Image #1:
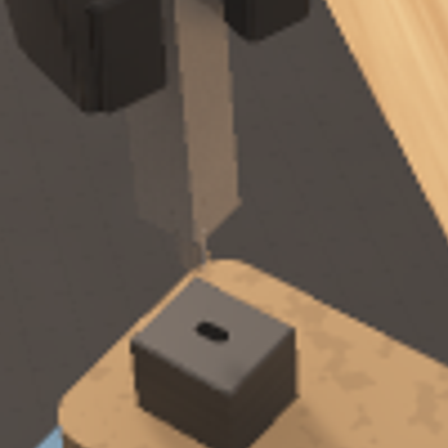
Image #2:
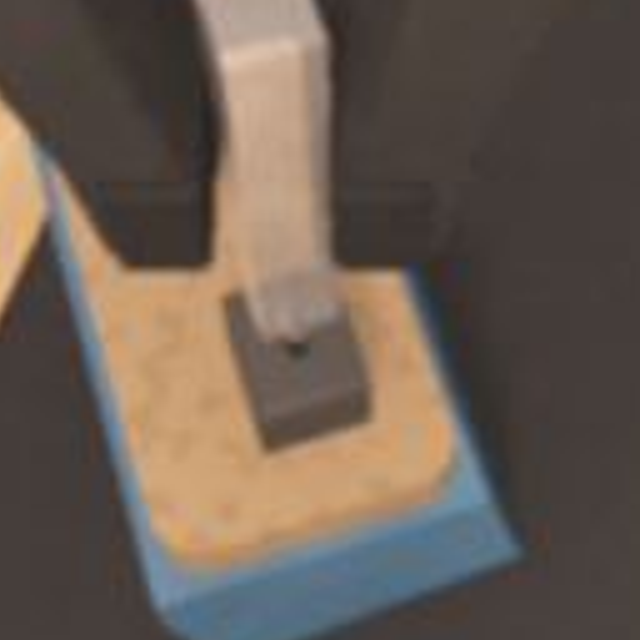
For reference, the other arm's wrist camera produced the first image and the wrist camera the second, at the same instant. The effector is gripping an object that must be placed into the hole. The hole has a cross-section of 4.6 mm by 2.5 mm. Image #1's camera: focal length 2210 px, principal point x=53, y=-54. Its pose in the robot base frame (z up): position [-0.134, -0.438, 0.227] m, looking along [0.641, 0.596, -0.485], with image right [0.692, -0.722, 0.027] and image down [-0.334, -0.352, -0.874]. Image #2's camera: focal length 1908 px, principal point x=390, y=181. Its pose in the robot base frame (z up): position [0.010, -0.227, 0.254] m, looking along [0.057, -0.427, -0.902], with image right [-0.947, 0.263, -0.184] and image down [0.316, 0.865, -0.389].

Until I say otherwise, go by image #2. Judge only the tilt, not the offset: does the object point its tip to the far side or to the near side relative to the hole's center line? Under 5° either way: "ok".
ok
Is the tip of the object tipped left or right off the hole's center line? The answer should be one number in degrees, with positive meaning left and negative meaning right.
0
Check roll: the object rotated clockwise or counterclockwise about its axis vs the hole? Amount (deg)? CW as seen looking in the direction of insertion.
Hard to tell from this view: probably between 7° clockwise and 27° counterclockwise. A closer look or another angle would help.
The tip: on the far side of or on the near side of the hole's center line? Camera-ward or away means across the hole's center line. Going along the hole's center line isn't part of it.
Near side
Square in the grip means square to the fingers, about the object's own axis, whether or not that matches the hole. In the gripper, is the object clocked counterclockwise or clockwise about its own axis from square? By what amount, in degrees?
Hard to tell from this view: probably between 11° counterclockwise and 45° counterclockwise. A closer look or another angle would help.
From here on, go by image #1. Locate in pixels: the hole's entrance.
x=212, y=332
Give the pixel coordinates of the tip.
x=193, y=264
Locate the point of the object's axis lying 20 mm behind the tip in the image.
x=182, y=143
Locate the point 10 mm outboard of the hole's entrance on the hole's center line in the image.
x=207, y=275
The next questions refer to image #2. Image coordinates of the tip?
x=292, y=325
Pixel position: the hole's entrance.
x=294, y=338
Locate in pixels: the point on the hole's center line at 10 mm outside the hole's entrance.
x=290, y=303
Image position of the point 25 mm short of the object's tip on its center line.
x=281, y=224
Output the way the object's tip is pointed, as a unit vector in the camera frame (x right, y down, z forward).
[0.00, 0.45, 0.89]
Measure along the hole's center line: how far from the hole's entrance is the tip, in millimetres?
10 mm
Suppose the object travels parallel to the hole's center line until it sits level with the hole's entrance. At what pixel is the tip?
x=296, y=360
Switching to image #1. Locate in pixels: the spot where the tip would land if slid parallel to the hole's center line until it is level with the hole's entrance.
x=198, y=320
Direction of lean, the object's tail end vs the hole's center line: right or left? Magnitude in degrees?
0°
